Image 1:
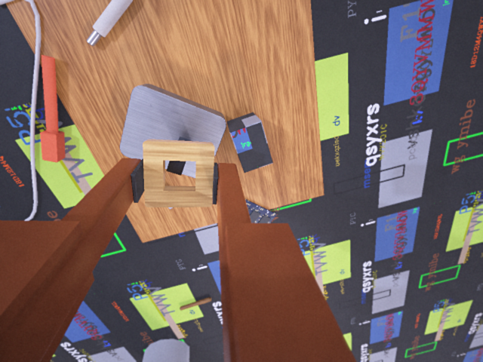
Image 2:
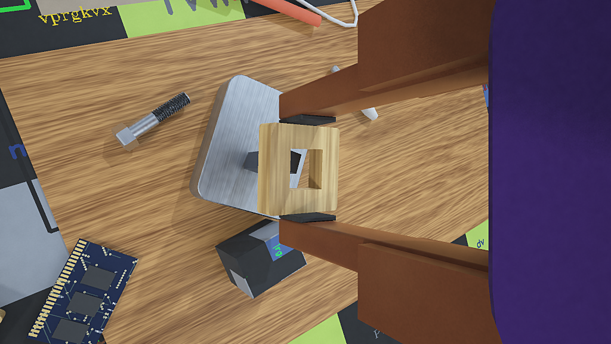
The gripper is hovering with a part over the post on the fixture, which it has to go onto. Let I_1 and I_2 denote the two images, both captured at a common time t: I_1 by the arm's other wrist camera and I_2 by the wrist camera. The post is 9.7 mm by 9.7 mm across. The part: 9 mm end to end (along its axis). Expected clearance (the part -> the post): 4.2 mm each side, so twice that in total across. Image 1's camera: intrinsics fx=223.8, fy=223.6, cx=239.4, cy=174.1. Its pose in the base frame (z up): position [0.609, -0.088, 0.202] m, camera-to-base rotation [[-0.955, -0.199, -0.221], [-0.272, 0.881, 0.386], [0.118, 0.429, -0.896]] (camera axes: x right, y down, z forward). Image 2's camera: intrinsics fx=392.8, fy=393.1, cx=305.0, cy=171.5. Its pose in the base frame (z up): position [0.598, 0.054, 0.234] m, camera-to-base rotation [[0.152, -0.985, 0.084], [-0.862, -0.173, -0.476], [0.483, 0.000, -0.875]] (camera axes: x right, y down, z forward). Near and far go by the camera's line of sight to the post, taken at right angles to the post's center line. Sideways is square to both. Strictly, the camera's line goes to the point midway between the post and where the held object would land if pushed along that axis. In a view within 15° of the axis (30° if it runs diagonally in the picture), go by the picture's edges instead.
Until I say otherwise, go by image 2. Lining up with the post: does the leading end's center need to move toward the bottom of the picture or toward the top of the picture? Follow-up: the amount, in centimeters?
0.35 cm up
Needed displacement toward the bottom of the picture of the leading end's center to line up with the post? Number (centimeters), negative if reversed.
-0.35
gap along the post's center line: 0.54 cm
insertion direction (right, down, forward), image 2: [-0.48, 0.00, 0.88]
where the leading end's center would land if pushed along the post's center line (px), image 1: (181, 168)
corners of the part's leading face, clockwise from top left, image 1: (146, 138), (213, 142), (210, 201), (148, 201)
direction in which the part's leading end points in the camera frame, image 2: [-0.63, -0.05, 0.78]
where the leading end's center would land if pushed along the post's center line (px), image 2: (288, 168)
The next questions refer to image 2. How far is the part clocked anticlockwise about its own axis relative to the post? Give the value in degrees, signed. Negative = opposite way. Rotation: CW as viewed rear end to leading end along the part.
17.0
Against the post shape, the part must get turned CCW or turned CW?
CW
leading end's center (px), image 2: (293, 168)
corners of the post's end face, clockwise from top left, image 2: (284, 147), (301, 154), (296, 173), (278, 167)
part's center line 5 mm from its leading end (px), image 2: (300, 168)
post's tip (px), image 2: (290, 161)
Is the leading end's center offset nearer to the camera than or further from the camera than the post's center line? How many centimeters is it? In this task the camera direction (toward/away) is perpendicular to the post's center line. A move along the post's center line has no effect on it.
0.11 cm nearer
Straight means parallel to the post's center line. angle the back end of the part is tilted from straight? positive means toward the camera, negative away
-10.0°
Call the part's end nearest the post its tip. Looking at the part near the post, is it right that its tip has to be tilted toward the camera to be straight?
No
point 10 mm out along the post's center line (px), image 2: (300, 160)
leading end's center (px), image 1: (180, 172)
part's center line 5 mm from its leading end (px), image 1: (180, 174)
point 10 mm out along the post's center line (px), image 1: (173, 173)
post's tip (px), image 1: (175, 166)
